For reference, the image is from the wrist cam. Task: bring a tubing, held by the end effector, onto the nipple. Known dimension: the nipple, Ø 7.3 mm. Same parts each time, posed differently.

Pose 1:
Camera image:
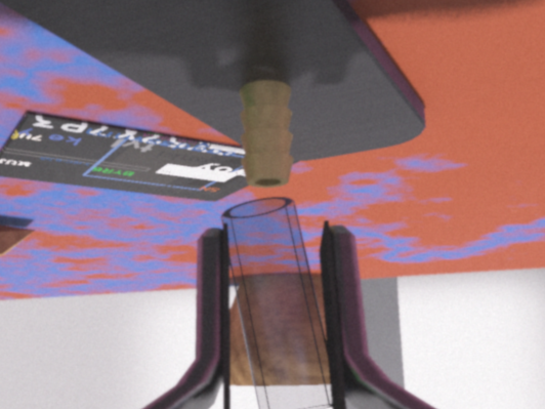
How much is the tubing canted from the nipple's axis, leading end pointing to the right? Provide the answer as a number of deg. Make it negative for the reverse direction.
-10
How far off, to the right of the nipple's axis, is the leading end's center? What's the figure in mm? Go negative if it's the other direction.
-2
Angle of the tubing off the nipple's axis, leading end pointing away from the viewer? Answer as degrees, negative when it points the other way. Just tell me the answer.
0
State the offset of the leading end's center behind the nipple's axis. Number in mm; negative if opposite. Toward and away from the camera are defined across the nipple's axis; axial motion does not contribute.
-1
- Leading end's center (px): (257, 208)
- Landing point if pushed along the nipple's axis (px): (256, 180)
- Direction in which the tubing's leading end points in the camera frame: [-0.19, -0.95, 0.23]

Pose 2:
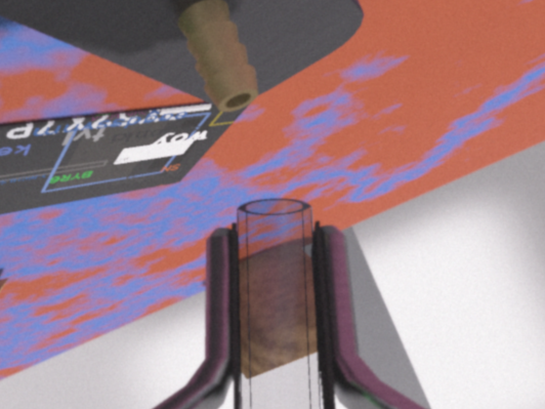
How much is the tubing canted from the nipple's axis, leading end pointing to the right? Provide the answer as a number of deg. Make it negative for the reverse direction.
20
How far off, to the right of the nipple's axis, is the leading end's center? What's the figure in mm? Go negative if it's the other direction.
-1
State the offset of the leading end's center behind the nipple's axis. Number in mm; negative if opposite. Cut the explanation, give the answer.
5
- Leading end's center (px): (274, 207)
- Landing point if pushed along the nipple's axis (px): (237, 117)
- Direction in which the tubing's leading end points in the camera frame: [-0.02, -0.97, 0.22]

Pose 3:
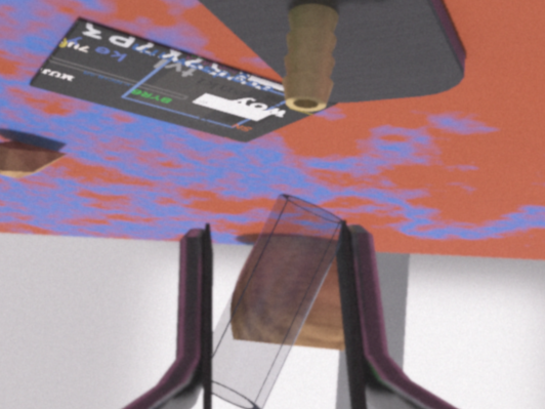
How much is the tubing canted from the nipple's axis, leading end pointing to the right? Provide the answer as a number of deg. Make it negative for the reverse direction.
20
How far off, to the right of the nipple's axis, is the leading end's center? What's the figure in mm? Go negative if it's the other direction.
2
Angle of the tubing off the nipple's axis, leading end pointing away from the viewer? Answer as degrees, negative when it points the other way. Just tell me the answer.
-5
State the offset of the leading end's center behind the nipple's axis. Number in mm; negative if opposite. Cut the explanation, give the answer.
-2
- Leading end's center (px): (314, 209)
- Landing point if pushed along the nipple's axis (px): (323, 99)
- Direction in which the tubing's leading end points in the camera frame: [0.43, -0.90, 0.07]

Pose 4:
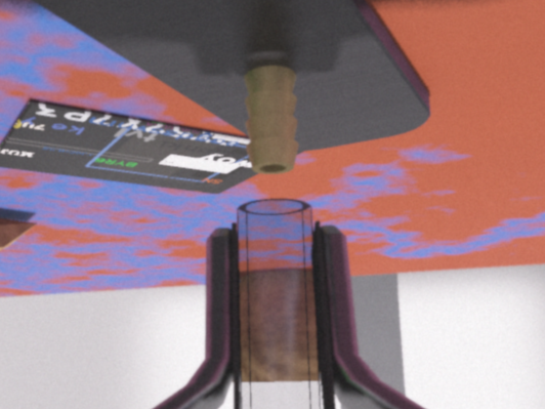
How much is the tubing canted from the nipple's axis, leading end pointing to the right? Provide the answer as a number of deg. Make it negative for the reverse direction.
0
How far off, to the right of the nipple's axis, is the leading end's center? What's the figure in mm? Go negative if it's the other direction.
0
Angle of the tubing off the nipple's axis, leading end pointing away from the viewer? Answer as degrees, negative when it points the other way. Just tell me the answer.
0
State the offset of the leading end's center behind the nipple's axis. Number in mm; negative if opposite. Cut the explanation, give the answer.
0
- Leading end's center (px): (274, 207)
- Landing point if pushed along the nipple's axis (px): (272, 168)
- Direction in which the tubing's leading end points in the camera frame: [-0.02, -0.97, 0.22]

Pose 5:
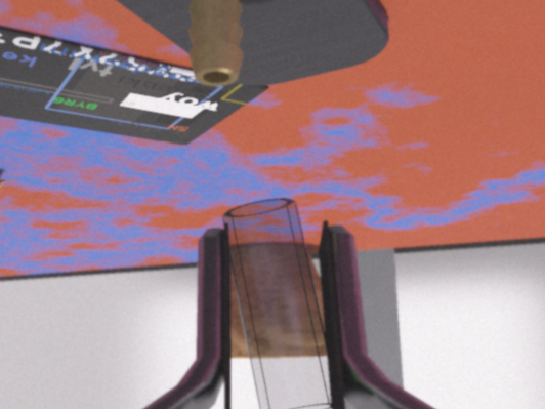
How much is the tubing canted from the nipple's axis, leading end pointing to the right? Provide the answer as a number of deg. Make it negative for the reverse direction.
-10
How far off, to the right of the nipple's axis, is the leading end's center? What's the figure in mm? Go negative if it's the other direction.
5
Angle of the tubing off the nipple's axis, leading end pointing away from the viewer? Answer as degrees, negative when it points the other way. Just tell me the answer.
-2
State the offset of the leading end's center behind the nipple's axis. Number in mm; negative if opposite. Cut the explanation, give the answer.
6
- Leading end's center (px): (258, 208)
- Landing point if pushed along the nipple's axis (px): (255, 94)
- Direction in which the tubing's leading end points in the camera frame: [-0.19, -0.96, 0.18]

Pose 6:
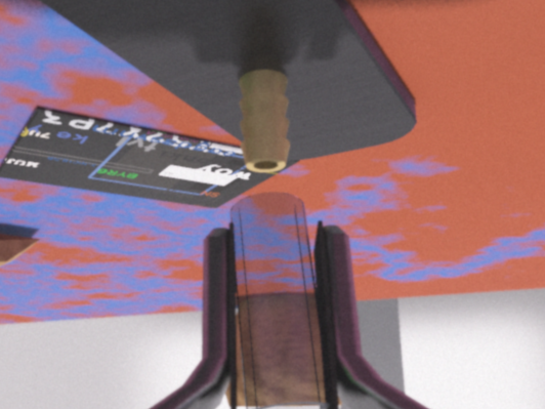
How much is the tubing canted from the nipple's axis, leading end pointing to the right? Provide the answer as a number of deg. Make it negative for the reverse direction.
-4
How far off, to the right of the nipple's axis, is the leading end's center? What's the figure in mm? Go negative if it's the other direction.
0
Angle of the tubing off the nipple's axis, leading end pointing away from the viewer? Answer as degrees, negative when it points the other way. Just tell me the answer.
9
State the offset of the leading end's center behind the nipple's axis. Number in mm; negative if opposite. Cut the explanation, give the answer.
-4
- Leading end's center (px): (267, 208)
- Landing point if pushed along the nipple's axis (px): (265, 155)
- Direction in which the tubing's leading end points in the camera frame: [-0.08, -0.90, 0.43]

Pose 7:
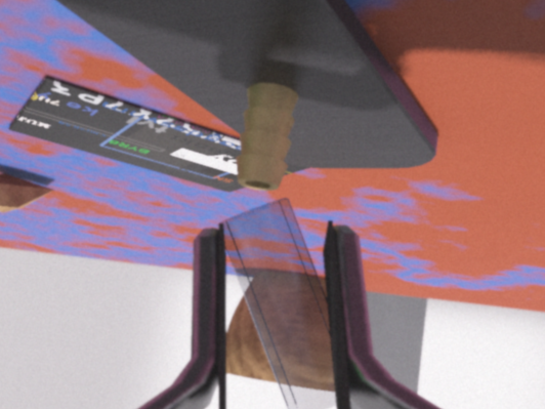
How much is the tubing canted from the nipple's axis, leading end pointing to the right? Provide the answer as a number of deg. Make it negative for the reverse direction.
-30
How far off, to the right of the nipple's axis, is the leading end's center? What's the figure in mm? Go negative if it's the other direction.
0
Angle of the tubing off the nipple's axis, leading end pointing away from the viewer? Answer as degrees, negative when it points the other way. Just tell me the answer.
-15
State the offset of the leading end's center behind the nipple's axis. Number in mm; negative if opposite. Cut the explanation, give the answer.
-2
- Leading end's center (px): (252, 210)
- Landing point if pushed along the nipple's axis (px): (257, 180)
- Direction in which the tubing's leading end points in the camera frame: [-0.36, -0.93, -0.04]

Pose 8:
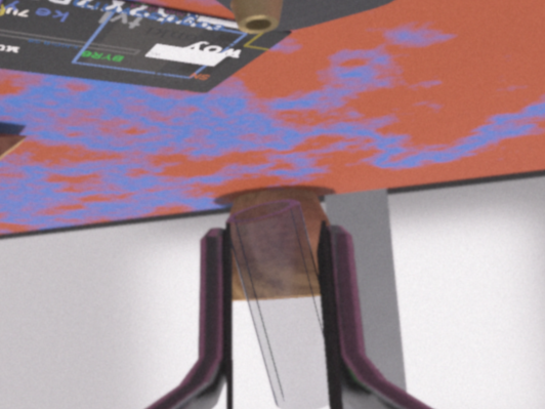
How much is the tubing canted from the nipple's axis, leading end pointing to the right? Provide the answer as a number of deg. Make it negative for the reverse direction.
-10
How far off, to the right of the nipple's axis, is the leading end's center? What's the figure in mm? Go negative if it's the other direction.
-1
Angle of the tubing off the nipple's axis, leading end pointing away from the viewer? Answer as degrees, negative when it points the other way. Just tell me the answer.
-20
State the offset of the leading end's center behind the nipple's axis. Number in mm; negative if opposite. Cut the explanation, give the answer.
0
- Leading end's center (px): (261, 210)
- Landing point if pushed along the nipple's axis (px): (248, 26)
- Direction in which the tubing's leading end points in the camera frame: [-0.26, -0.95, -0.19]
